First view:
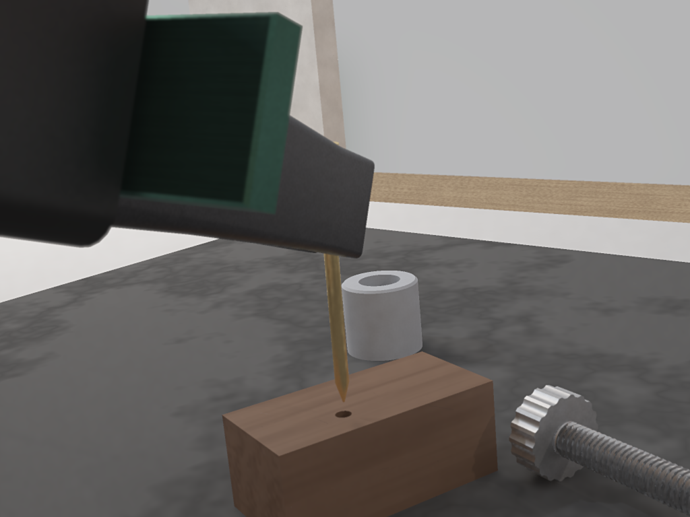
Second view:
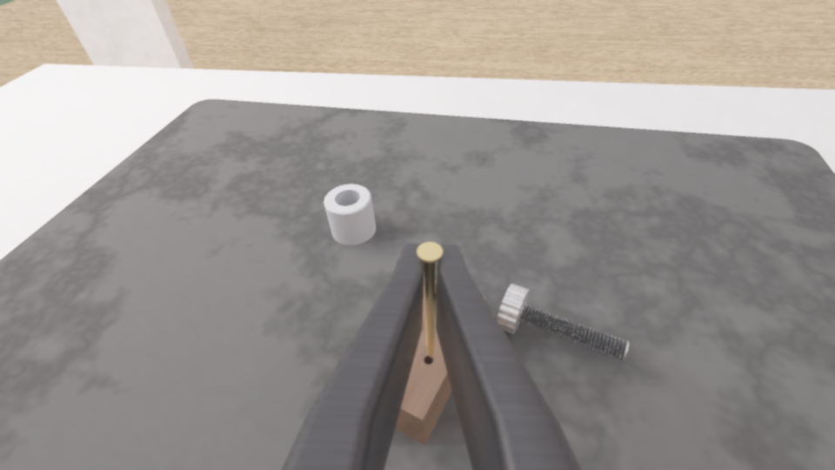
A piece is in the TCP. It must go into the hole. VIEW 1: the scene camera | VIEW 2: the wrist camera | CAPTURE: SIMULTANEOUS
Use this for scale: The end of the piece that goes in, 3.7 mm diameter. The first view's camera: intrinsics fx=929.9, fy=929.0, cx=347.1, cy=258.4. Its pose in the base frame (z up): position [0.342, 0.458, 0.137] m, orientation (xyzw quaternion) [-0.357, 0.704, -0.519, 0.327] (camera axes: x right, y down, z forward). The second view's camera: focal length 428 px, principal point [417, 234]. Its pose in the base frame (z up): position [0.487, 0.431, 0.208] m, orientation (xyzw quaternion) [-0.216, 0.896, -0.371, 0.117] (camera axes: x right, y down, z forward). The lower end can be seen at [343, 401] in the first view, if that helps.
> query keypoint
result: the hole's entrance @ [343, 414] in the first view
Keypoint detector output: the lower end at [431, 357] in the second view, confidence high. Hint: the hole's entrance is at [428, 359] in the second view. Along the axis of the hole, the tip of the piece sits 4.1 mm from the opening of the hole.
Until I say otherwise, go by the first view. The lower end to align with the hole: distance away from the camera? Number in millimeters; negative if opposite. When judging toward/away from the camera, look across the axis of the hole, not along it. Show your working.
The first view: lower end at [343, 401], hole at [343, 414]
The second view: lower end at [431, 357], hole at [428, 359]
Let g be the gap along the axis, d the offset away from the first view's camera, and s the offset to the right in the first view
s ≈ 0.4 mm
In the first view it looks 3.1 mm out along the axis: 0.92 g + 0.4 d = 3.1
In the second view it looks 1.1 mm out along the axis: 0.49 g + 0.75 d + 0.44 s = 1.1
Solving: g = 4.0 mm, d = -1.4 mm
=> 1.4
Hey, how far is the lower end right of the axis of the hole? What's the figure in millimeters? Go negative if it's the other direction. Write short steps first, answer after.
Lower end at [343, 401], hole at [343, 414]
Gap along the axis ≈ 4.1 mm
Pushed straight in, it lands at [345, 416]
Its miss has a component of 1.6 px right
Scale that way ≈ 3.91 px/mm
Offset = 1.6 / 3.91 = 0.4 mm
=> 0.4
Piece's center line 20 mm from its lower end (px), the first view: [337, 327]
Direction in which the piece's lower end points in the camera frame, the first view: [0.08, 0.96, 0.26]
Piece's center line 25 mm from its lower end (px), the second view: [430, 324]
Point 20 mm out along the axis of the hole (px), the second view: [427, 334]
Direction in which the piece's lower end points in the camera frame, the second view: [0.03, 0.71, 0.71]
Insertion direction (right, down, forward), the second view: [0.05, 0.72, 0.70]
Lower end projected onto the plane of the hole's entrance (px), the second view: [431, 362]
